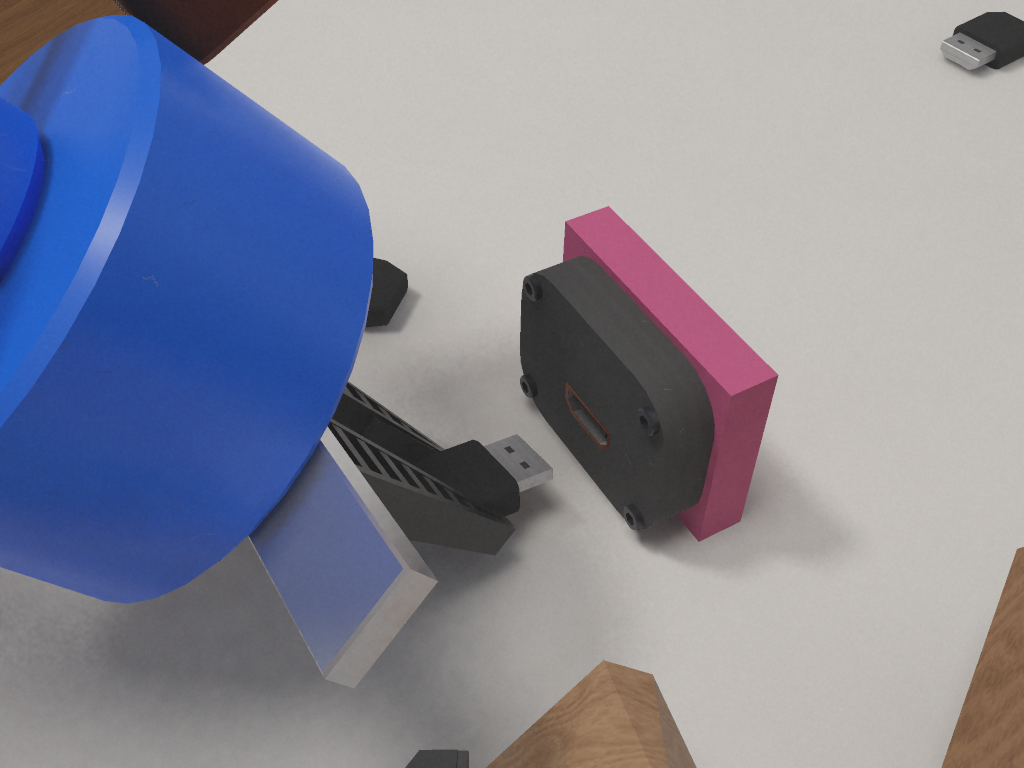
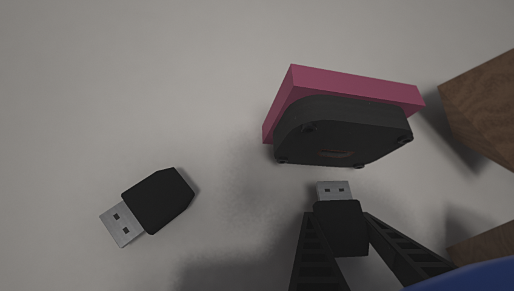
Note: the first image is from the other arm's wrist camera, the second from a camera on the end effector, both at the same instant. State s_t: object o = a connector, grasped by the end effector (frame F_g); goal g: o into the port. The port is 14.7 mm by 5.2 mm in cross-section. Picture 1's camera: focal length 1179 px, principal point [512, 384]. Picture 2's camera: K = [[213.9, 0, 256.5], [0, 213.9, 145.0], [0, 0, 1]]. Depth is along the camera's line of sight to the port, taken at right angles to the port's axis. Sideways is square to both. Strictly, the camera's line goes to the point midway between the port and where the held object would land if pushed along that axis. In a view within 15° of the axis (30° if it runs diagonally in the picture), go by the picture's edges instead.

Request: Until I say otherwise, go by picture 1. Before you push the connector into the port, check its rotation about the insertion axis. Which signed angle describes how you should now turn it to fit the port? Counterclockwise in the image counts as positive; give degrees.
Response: -13°
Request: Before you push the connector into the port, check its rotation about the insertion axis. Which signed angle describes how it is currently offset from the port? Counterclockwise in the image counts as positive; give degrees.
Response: +13°
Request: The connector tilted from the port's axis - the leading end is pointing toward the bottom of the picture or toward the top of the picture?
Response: down
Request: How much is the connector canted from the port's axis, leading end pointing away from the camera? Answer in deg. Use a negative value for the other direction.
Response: +3
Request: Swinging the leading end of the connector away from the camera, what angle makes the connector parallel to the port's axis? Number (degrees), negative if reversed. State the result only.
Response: -3
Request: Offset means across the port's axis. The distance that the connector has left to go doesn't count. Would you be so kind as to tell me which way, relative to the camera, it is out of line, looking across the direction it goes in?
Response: Away from the camera
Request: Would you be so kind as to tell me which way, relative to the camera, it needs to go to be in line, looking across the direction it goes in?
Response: Toward the camera
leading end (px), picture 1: [535, 459]
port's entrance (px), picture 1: [587, 419]
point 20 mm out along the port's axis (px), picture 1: [501, 455]
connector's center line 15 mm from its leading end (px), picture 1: [471, 484]
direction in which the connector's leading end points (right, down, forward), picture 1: [0.86, -0.30, 0.40]
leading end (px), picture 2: [330, 182]
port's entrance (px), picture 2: [334, 153]
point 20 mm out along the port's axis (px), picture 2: [343, 197]
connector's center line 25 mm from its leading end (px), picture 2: [344, 242]
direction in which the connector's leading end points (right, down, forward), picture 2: [-0.03, -0.86, 0.52]
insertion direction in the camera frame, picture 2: [-0.02, -0.89, 0.46]
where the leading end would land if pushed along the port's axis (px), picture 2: [326, 159]
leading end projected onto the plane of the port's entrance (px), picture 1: [584, 438]
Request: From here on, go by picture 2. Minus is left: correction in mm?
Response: 3.8 mm
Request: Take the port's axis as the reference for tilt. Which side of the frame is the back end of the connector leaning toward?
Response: Right
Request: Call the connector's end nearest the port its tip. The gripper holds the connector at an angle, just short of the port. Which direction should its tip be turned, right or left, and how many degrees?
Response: Right, 2 degrees
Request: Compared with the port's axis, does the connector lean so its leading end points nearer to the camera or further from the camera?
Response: further
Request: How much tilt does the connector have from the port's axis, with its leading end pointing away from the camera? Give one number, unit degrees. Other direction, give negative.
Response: +3
